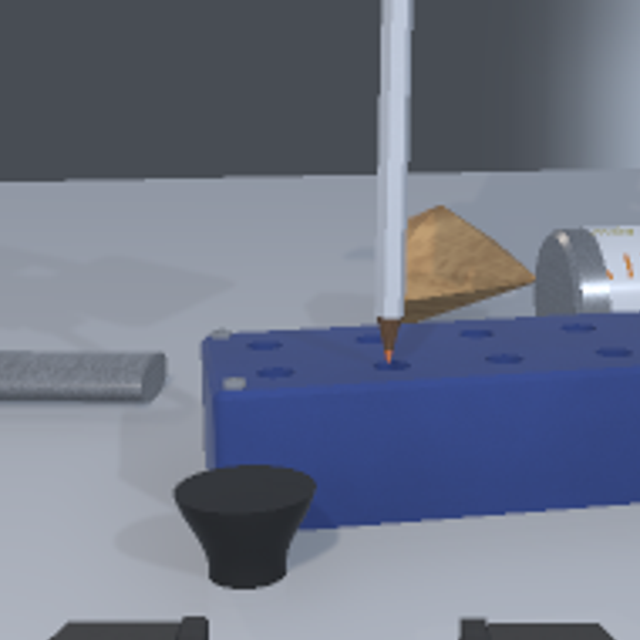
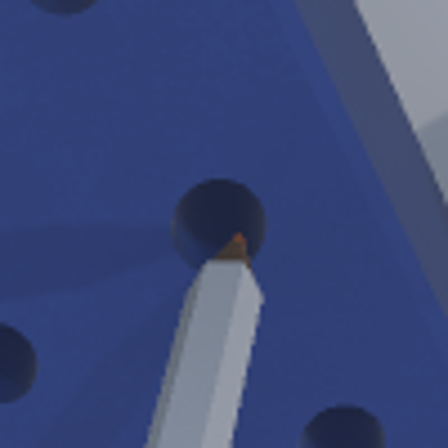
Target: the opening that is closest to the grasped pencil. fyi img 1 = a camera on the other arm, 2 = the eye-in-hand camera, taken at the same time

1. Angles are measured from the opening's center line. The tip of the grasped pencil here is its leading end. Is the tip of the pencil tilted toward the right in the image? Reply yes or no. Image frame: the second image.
yes
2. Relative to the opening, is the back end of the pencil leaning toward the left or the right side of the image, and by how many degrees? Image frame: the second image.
Toward the left side, 6 degrees
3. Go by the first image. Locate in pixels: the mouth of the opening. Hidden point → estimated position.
(392, 365)
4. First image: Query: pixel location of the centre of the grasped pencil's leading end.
(388, 361)
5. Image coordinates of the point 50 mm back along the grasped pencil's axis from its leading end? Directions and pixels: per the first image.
(393, 156)
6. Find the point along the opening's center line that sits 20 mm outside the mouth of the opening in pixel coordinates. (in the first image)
(390, 286)
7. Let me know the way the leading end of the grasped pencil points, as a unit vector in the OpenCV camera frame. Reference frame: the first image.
[-0.02, 1.00, 0.07]
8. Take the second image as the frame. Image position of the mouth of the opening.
(218, 228)
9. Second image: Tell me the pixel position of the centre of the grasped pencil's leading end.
(238, 237)
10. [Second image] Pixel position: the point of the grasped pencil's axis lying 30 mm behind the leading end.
(198, 402)
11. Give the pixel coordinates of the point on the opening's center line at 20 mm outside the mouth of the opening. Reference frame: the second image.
(211, 333)
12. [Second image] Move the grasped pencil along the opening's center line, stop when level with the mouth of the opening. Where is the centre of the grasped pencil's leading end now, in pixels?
(238, 229)
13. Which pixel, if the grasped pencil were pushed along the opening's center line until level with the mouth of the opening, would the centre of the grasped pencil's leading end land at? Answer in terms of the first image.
(388, 367)
